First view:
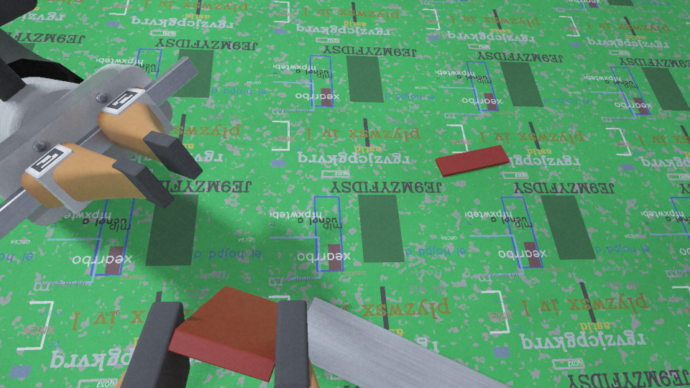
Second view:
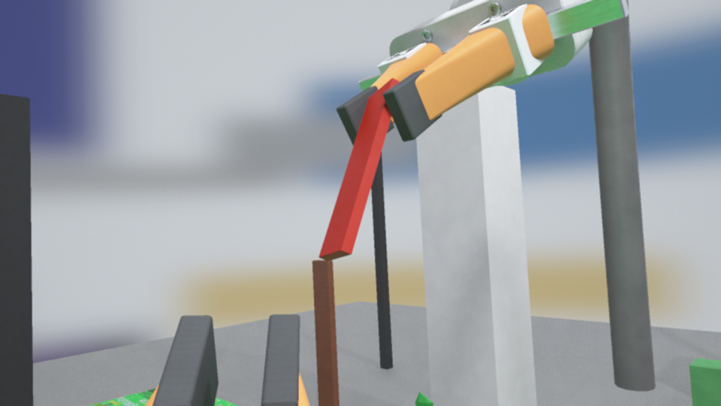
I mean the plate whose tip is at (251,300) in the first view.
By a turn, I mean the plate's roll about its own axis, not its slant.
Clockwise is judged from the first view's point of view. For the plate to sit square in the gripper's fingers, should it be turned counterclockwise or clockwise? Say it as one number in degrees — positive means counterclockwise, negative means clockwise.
19
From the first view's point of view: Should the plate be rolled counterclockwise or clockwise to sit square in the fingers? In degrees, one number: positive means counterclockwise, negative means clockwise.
19
